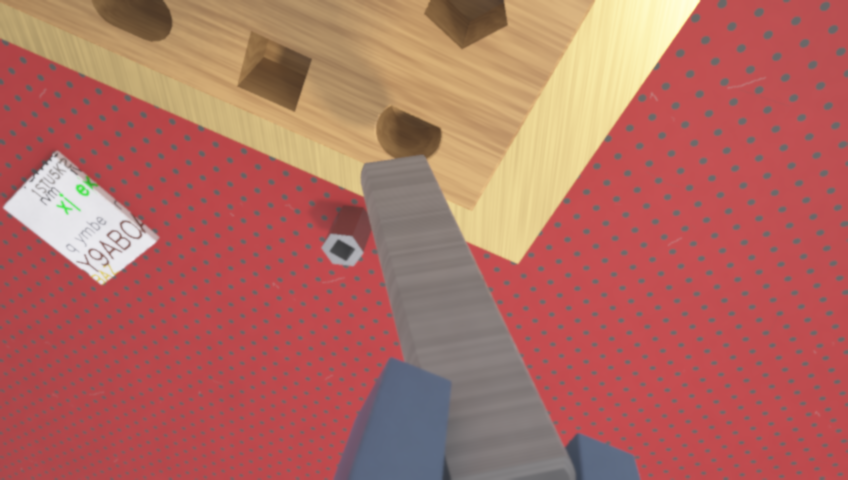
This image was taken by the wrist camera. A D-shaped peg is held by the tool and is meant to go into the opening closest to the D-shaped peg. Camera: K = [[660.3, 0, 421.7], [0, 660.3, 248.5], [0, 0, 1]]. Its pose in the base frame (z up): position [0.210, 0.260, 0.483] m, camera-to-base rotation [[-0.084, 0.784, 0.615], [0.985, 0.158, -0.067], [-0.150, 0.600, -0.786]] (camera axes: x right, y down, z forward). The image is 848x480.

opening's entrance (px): (408, 133)
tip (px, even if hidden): (395, 175)
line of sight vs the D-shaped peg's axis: 26.2°
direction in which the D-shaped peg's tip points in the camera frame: [-0.18, -0.51, 0.84]
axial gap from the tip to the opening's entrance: 32.8 mm
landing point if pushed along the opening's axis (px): (414, 121)
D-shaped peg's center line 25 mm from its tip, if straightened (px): (376, 229)
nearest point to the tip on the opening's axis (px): (388, 189)
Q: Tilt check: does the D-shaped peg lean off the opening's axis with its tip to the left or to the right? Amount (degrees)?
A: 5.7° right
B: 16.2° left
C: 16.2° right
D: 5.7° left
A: B
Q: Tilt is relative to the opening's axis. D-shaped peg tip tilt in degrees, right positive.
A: -16.2
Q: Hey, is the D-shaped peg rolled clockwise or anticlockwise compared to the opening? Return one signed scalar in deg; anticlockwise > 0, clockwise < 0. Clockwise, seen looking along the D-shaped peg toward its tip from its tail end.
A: 26.7
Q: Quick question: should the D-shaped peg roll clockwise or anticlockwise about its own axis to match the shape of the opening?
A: clockwise
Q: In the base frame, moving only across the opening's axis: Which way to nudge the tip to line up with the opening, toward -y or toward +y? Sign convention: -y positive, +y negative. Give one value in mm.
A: 1.7
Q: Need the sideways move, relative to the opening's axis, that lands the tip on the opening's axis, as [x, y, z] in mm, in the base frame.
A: [4.6, -1.7, 0.0]
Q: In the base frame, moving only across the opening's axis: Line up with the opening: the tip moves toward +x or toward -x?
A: +x
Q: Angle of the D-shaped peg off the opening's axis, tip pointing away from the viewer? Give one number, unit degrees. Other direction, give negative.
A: 12.1
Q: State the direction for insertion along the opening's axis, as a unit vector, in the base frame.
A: [0.00, 0.00, -1.00]
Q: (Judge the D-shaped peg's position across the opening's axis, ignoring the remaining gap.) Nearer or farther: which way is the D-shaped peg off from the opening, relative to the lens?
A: Nearer
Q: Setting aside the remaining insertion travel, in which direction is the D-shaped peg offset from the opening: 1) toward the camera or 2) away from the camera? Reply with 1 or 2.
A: 1
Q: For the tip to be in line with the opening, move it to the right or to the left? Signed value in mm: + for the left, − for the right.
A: 0.6
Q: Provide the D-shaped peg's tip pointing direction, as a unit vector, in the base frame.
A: [0.13, -0.32, -0.94]
